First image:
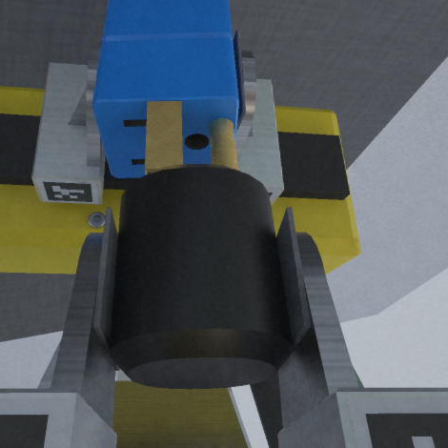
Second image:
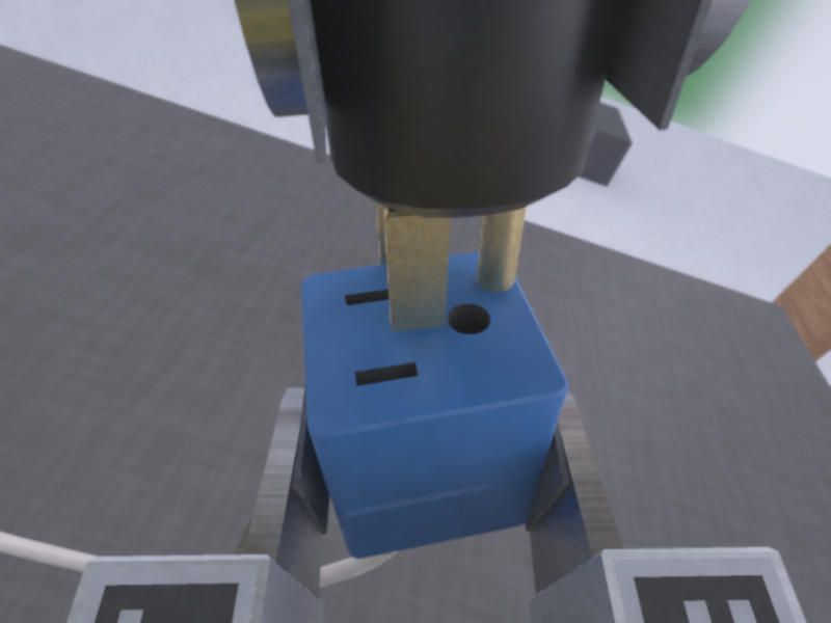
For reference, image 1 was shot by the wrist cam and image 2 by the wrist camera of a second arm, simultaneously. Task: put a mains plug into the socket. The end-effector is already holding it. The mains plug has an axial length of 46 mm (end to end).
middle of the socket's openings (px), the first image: (168, 142)
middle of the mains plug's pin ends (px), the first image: (191, 125)
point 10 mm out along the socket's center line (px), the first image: (167, 182)
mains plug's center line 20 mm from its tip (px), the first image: (195, 211)
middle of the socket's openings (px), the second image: (421, 325)
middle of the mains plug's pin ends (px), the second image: (450, 287)
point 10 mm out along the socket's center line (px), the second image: (419, 260)
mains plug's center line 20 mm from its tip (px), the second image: (457, 137)
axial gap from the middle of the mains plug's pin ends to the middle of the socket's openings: 0.3 mm
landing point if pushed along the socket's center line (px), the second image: (449, 289)
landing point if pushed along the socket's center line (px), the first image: (191, 124)
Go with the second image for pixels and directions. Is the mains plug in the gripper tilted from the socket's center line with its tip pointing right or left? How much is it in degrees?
1° left
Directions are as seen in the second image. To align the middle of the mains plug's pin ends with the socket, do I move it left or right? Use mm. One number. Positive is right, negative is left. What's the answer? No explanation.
-3.5
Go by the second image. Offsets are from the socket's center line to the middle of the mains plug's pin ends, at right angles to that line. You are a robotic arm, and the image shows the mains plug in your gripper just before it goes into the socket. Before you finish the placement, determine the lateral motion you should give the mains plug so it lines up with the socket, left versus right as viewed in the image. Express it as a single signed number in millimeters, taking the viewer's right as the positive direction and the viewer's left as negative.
-3.5 mm
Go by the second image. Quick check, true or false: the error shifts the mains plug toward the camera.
False
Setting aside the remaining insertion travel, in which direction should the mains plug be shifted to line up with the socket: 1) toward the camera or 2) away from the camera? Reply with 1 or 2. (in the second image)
1
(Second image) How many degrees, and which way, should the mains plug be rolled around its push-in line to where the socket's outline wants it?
2° counterclockwise.
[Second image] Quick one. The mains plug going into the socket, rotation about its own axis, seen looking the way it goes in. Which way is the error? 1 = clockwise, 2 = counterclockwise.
1
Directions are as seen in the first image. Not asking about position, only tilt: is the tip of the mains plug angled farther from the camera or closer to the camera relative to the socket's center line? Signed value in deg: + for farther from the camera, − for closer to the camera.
+1
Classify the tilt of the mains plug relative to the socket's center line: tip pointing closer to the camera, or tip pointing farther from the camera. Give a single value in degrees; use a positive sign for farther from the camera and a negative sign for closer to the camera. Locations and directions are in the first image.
+1
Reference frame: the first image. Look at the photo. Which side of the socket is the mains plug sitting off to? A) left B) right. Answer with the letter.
B
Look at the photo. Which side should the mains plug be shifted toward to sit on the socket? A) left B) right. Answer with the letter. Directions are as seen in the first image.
A
